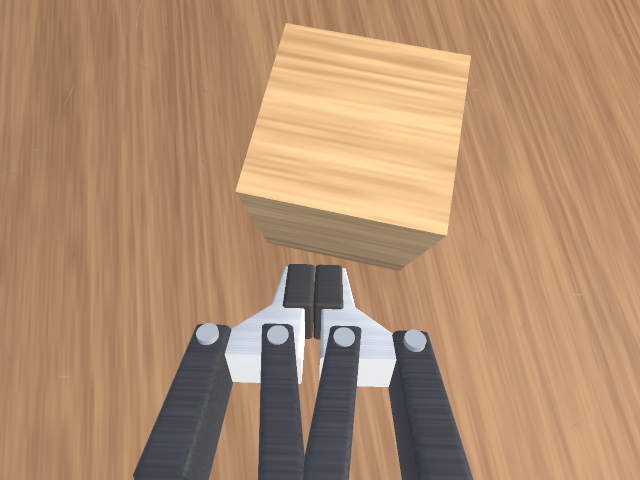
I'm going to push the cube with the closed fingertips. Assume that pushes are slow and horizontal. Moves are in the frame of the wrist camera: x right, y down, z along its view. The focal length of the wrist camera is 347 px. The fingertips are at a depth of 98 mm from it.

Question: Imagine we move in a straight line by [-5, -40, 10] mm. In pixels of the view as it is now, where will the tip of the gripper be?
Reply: [300, 148]

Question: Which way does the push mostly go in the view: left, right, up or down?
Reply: up

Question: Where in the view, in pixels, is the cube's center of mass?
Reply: [351, 165]

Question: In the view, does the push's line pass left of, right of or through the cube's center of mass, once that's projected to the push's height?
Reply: Left of it

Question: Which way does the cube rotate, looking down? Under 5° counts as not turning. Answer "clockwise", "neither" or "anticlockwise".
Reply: clockwise

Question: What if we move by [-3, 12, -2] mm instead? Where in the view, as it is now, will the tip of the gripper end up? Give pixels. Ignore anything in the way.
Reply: [302, 325]

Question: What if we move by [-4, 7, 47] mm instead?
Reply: [307, 285]

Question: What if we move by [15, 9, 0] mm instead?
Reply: [367, 313]

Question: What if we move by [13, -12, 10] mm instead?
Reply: [358, 238]

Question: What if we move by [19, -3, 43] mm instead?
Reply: [364, 262]

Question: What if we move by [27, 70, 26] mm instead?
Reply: [392, 470]
